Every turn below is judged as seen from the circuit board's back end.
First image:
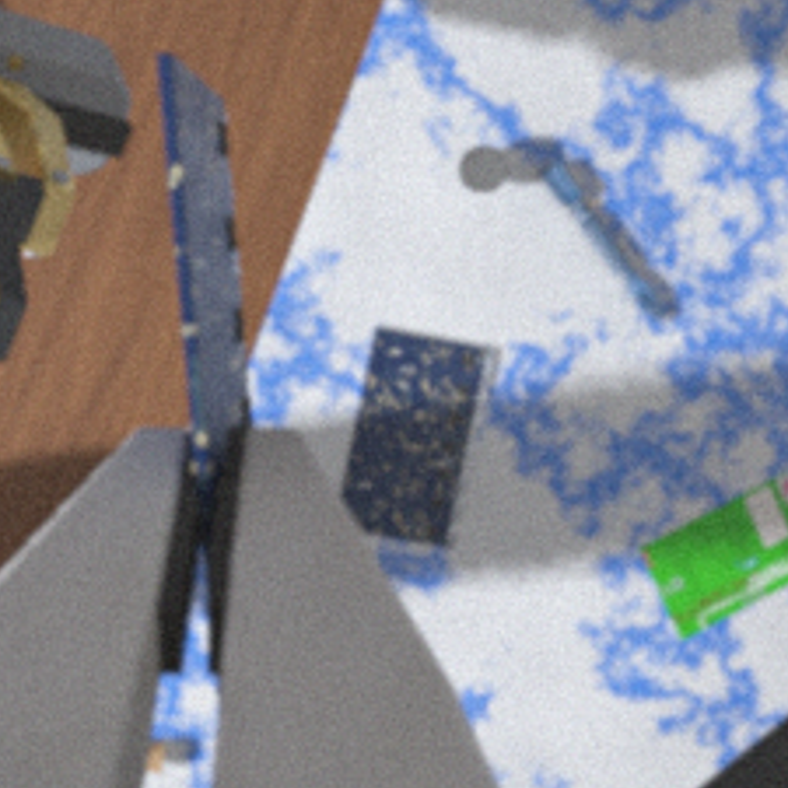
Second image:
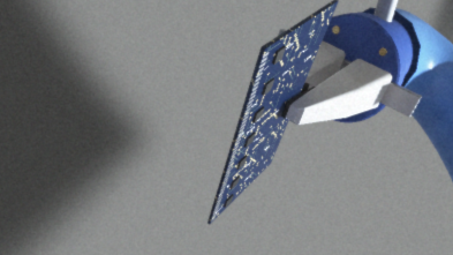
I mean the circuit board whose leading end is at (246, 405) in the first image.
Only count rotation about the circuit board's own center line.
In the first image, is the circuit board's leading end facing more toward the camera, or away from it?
away
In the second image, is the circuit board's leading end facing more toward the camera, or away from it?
toward
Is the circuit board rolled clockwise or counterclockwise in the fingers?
counterclockwise
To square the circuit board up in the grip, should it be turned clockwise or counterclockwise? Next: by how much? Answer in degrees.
5° clockwise
